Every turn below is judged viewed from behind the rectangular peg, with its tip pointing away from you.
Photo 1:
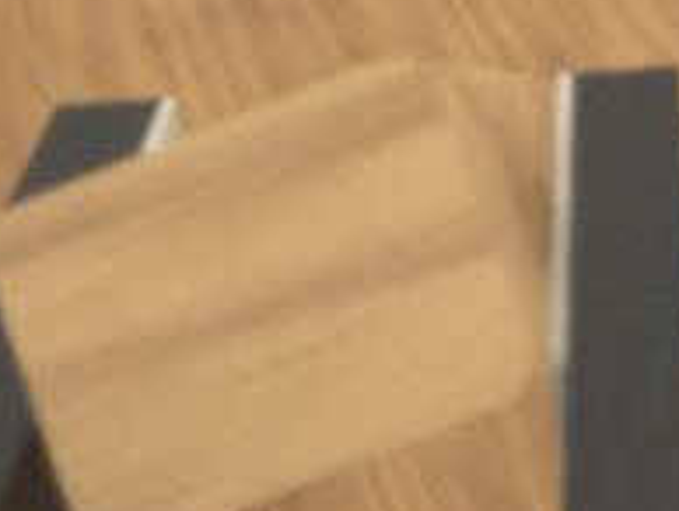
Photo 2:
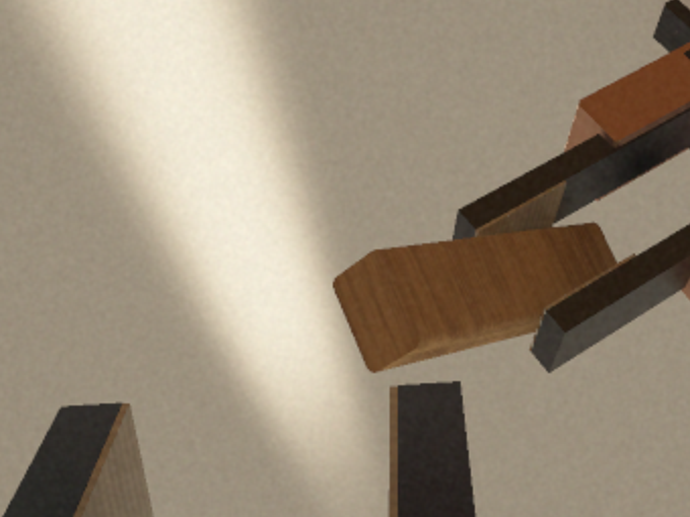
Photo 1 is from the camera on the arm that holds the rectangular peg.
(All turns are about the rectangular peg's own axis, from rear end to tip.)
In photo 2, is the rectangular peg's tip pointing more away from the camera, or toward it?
Toward
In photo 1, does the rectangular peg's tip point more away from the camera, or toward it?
Away
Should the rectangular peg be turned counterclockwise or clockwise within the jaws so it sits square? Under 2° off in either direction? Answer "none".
Clockwise
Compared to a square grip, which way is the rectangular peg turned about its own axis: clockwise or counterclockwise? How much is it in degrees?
Counterclockwise, 18°
